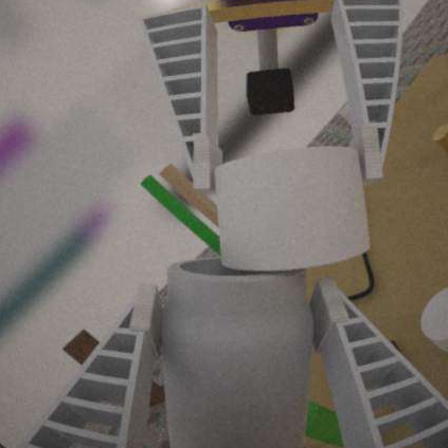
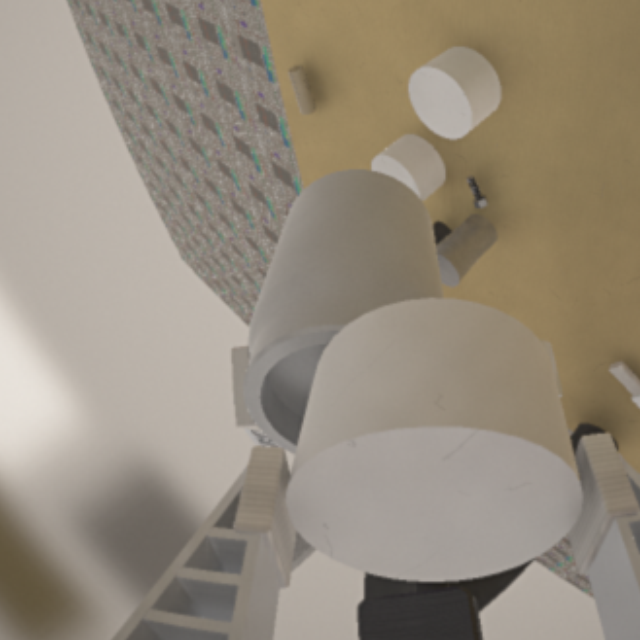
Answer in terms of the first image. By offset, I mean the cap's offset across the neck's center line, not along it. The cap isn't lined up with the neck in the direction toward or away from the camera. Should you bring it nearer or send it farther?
Nearer
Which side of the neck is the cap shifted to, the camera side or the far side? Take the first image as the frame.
The far side, 4.5 mm.
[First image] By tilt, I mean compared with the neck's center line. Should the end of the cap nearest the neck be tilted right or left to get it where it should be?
left
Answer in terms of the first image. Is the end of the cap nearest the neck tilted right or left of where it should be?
right
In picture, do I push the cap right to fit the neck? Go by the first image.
No
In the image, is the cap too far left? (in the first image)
No
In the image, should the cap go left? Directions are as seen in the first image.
Yes
